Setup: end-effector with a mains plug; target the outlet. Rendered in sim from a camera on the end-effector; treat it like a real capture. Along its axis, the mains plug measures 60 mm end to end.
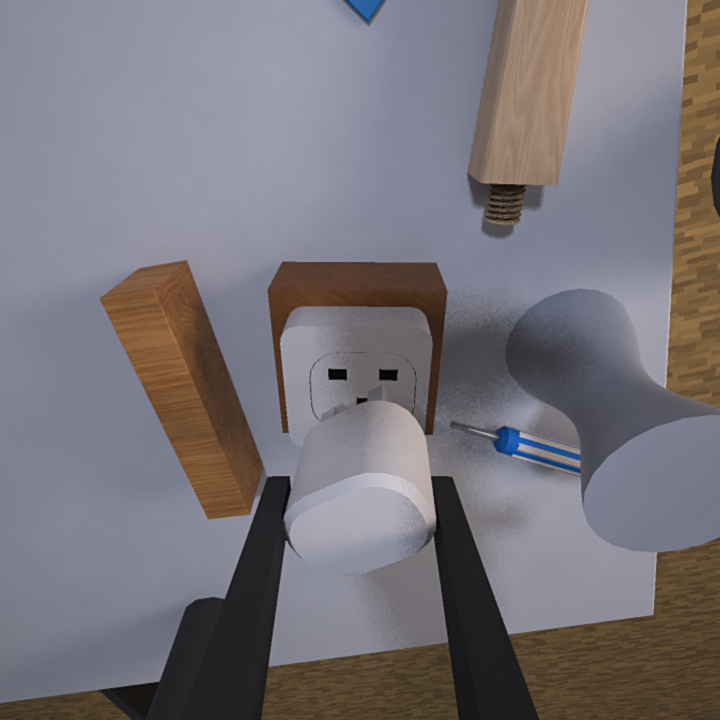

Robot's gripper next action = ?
Tilt the mains plug's tail end 3° farther from the camera, pivoting on its tip. Roll it 31° clockwise, as seen from its tail end. Move the mains plug 1.5 mm left and 1.4 mm closer to the camera. Then guide it straight in.
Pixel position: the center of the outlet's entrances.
(362, 392)
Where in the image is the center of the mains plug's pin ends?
(365, 419)
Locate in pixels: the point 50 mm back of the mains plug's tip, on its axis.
(359, 509)
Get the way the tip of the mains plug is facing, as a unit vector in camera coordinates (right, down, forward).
[0.05, -0.45, 0.89]
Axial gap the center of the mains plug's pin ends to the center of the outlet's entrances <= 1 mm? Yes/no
no
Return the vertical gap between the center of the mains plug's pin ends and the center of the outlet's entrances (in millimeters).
17.6 mm
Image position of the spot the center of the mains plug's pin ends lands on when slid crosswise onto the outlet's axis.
(362, 417)
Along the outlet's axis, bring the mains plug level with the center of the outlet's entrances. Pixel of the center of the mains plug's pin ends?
(366, 395)
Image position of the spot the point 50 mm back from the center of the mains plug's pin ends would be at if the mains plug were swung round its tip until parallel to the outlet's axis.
(364, 516)
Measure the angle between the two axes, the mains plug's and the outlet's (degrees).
4°
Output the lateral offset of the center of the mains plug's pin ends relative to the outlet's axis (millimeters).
2.0 mm
